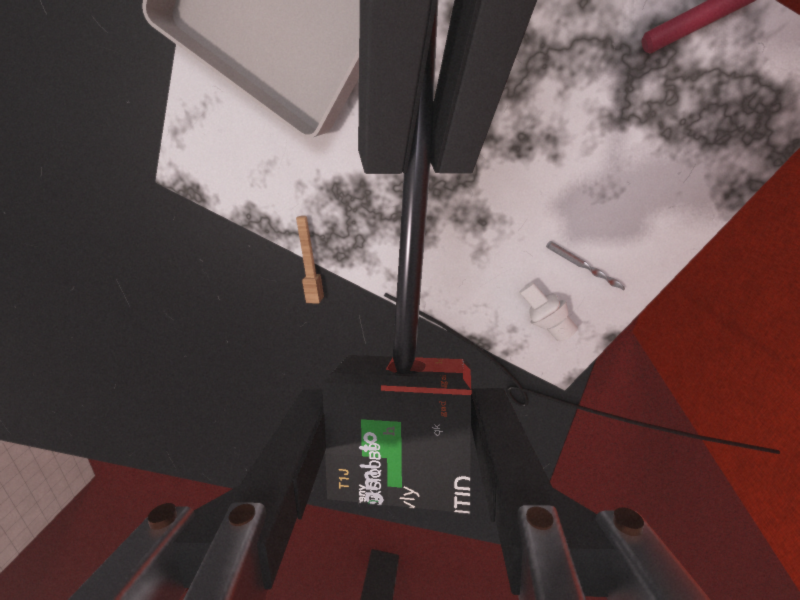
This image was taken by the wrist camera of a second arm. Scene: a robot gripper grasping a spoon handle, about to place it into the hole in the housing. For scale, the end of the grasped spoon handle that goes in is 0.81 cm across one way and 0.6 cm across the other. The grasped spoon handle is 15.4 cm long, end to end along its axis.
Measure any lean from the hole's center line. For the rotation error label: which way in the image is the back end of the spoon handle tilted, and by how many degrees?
Right, 4°

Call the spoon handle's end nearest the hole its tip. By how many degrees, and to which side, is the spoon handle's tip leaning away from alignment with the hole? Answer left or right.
4 degrees, left

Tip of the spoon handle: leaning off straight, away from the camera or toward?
Away

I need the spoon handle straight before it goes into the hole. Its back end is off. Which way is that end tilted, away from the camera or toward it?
Toward the camera.

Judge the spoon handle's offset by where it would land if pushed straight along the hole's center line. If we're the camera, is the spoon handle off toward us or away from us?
toward us

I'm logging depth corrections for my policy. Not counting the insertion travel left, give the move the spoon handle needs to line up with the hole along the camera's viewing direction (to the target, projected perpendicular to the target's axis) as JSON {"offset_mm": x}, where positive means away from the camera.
{"offset_mm": 4.1}

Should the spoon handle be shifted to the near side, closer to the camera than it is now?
No

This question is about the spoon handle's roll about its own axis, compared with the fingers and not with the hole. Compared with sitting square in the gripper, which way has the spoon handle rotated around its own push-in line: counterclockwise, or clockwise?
It has rotated clockwise, by 24 degrees.

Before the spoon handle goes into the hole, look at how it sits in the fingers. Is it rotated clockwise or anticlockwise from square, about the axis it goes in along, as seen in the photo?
It's rotated clockwise from square.

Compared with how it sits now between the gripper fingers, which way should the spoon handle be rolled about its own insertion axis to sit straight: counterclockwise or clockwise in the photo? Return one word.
counterclockwise

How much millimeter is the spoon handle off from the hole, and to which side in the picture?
1.0 mm to the left

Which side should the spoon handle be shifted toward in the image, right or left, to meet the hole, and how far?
Right, 1.0 mm

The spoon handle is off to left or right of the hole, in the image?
Left
